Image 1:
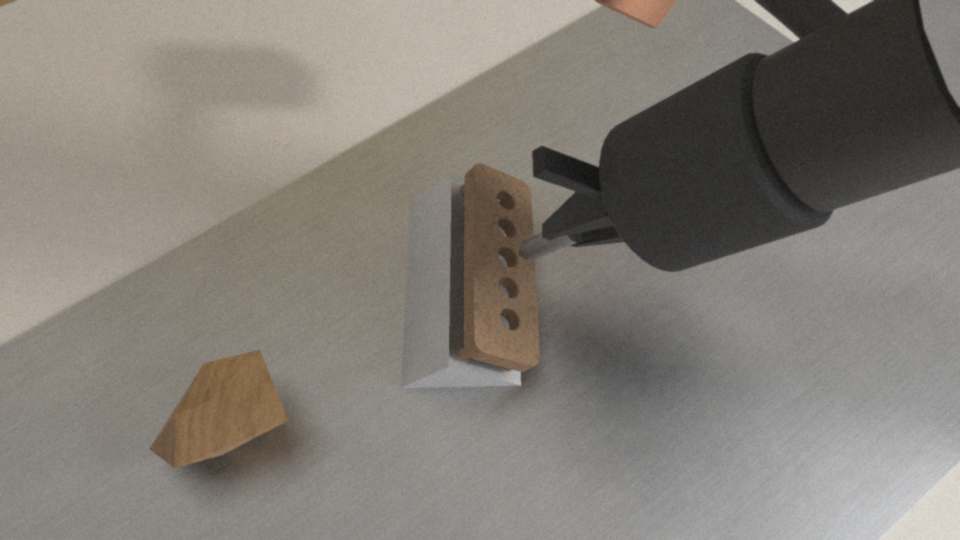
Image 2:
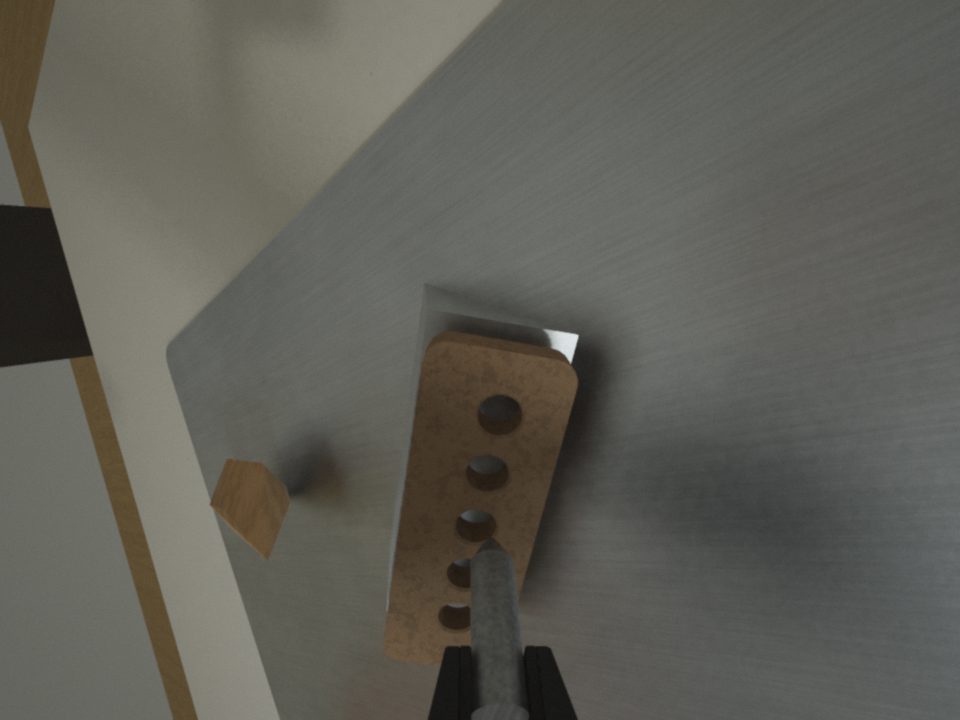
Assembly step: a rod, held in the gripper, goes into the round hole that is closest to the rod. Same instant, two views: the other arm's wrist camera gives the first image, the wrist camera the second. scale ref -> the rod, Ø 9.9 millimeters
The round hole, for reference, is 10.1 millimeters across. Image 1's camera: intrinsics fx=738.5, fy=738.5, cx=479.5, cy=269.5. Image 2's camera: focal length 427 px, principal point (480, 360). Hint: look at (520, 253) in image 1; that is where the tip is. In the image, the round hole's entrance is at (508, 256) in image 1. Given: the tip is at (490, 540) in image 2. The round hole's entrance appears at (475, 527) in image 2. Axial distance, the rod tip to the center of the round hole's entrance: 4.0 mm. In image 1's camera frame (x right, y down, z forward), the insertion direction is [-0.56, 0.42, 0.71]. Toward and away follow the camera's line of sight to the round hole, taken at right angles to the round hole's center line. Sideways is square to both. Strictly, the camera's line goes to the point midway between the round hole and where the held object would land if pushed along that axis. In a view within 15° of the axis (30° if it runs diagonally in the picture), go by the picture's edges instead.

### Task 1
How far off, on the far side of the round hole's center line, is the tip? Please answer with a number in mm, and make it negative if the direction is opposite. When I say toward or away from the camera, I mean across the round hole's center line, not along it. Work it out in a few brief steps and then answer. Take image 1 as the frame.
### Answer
Image 1: tip at (520, 253), round hole at (508, 256)
Image 2: tip at (490, 540), round hole at (475, 527)
Let g be the gap along the axis, d the offset away from image 1's camera, and s the offset downward in image 1
s ≈ 2.2 mm
In image 1 it looks 4.9 mm out along the axis: 0.73 g + 0.68 d = 4.9
In image 2 it looks 2.7 mm out along the axis: 0.66 g - 0.44 d + 0.6 s = 2.7
Solving: g = 4.0 mm, d = 2.9 mm
Final answer: 2.9
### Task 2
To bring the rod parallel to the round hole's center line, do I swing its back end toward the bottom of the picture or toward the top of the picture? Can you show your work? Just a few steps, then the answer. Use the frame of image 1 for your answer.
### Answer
Tip at (520, 253)
20 mm back along its center line: (550, 240)
If it were straight, that would be at (548, 233)
The difference has a component of 7.4 px toward the bottom of the picture
At about 2.34 px/mm, that's 7.4 / 2.34 = 3.2 mm
Its back end leans asin(3.2 / 20) = 9° that way, so its tip points toward the top of the picture
Final answer: up
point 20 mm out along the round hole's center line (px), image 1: (536, 235)
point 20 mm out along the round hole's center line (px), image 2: (474, 598)
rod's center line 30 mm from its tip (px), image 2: (498, 687)
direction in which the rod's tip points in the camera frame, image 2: [-0.02, -0.50, 0.87]
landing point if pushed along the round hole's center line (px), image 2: (490, 528)
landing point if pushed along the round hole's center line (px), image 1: (514, 257)
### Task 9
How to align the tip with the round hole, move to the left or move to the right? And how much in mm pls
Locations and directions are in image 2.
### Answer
left, 3.6 mm
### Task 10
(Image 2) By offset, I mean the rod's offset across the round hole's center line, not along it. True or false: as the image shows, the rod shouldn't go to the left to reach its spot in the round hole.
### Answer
False
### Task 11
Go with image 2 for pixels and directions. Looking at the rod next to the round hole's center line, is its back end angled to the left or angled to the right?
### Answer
right
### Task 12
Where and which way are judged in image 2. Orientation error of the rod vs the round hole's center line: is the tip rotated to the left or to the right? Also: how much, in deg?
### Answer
left, 2°
